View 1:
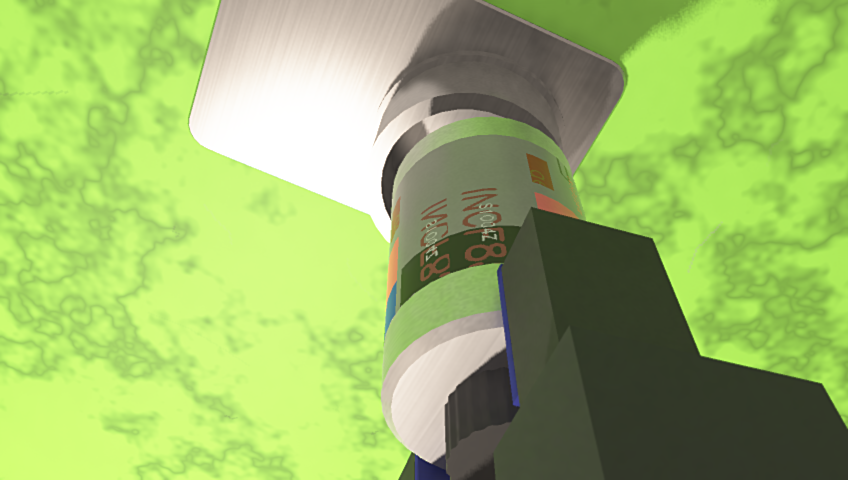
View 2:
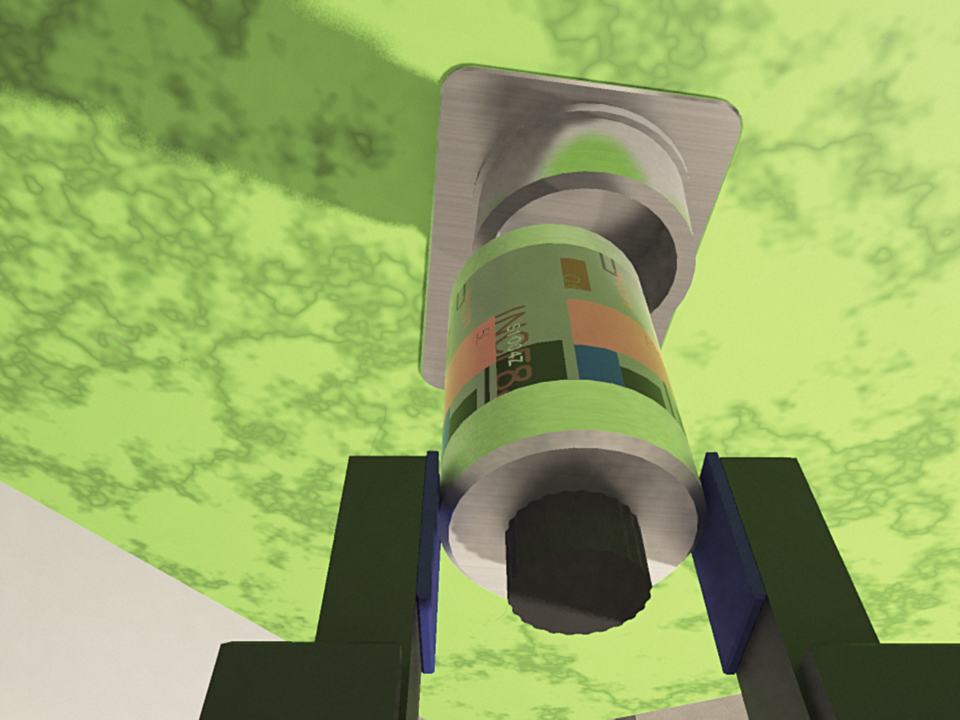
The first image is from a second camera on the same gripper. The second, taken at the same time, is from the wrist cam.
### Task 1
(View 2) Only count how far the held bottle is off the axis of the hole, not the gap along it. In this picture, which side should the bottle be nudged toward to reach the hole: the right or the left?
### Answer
It should be nudged toward the right.
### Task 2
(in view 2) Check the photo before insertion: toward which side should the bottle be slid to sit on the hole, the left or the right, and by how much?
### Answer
The right, 9.4 mm
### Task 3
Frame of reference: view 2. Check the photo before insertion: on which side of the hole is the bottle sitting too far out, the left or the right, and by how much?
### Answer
The left, 9.4 mm
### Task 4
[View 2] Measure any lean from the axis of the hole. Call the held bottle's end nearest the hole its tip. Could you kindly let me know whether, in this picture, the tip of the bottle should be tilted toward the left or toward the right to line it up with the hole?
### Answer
The tip should be tilted toward the right.
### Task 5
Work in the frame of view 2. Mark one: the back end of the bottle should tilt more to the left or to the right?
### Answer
left
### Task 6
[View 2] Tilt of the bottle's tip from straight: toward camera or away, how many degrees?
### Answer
Away, 6°
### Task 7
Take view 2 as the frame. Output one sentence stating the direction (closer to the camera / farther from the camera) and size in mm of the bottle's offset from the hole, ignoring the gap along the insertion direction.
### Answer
The bottle is 2.7 mm closer to the camera.
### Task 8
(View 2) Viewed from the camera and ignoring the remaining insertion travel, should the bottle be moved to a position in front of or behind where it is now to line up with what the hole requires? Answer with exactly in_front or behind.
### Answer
behind
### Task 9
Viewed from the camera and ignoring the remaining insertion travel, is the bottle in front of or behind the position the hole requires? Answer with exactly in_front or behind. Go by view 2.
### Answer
in_front
